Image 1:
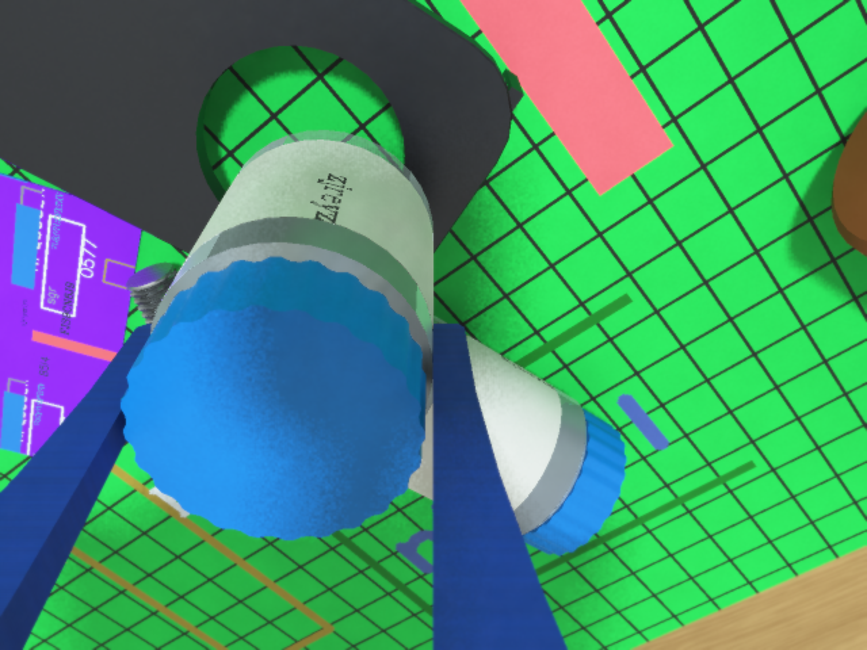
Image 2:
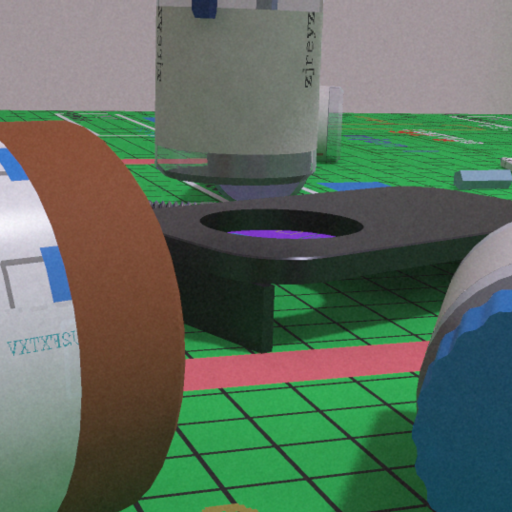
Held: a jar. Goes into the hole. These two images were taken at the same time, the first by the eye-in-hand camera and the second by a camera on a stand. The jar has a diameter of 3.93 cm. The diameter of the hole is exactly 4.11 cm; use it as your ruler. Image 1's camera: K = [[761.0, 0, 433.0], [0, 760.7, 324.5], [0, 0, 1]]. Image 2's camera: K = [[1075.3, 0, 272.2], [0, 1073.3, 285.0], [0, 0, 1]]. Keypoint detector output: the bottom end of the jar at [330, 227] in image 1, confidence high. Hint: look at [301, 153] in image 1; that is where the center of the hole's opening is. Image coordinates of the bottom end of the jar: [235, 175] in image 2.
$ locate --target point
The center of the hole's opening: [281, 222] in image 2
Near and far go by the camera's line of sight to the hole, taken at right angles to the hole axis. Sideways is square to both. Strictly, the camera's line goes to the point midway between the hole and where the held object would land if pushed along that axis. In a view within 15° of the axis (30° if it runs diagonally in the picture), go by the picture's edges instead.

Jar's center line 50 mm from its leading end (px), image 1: [289, 382]
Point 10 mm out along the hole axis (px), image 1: [293, 171]
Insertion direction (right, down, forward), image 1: [0.00, -0.53, 0.85]
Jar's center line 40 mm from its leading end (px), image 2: [239, 6]
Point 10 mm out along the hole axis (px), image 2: [283, 183]
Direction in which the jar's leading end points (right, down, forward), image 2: [-0.04, 0.97, 0.23]
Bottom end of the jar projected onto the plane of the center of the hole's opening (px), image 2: [233, 223]
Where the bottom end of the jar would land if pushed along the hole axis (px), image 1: [337, 202]

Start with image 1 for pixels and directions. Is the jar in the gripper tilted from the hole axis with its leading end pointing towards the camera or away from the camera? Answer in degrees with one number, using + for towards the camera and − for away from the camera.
0

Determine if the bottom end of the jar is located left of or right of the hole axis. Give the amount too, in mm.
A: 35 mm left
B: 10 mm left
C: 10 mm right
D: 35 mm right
C

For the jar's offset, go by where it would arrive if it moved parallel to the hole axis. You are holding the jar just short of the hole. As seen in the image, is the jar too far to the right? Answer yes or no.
Yes

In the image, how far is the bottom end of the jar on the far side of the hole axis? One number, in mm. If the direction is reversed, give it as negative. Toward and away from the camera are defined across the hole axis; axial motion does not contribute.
7
